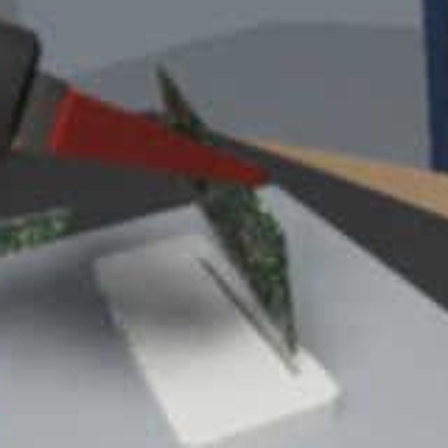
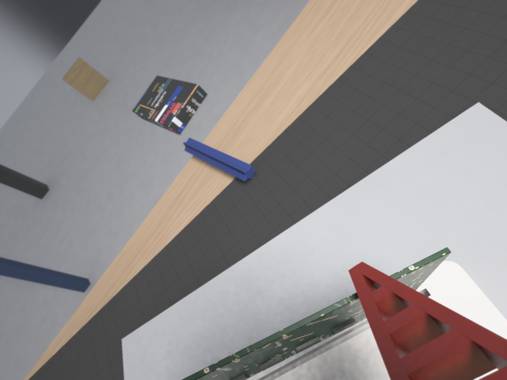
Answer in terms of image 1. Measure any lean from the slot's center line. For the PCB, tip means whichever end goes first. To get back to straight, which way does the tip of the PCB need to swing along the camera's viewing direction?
Toward the camera
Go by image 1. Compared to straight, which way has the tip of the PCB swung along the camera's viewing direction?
Away from the camera
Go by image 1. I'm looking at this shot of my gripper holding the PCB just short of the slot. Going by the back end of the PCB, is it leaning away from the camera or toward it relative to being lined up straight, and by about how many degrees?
Toward the camera, 20.8°
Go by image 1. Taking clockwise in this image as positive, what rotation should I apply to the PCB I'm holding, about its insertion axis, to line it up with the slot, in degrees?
+1.5°
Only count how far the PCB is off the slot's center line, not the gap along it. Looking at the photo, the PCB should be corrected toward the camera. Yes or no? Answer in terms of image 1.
Yes
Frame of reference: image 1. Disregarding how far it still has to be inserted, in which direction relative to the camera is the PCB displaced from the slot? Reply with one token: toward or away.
away
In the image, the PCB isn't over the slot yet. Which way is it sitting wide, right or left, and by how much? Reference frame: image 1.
Left, 1.2 mm
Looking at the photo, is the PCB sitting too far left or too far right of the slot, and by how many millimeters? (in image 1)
Too far left, 1.2 mm
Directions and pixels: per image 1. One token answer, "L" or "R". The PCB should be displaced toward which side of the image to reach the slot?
R
